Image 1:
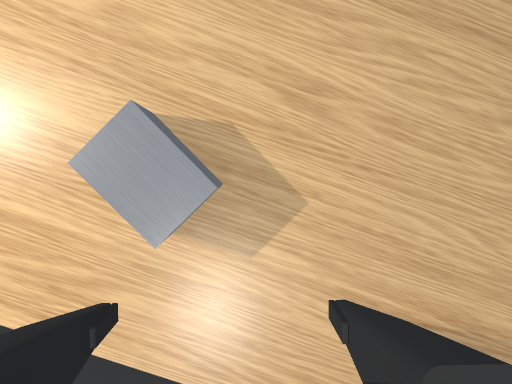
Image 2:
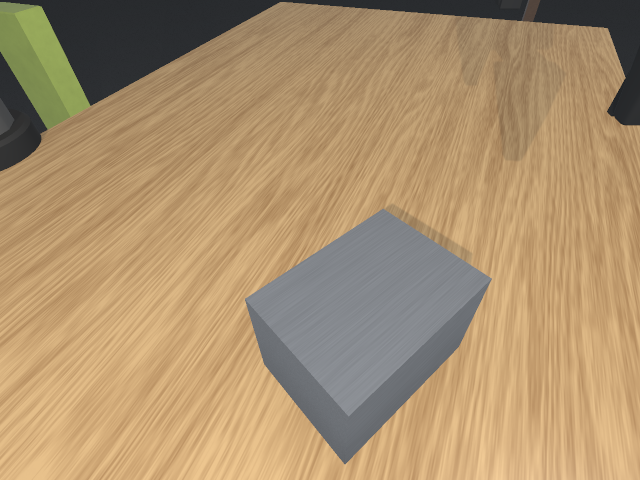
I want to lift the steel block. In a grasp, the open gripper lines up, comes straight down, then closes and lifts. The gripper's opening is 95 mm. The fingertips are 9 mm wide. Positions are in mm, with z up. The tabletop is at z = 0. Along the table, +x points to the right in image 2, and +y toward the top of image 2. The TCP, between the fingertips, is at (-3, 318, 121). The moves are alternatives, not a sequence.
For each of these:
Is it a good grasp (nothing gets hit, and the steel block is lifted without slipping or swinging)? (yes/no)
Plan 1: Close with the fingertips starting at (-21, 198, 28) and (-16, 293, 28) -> no
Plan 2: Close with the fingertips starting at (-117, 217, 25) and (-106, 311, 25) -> no
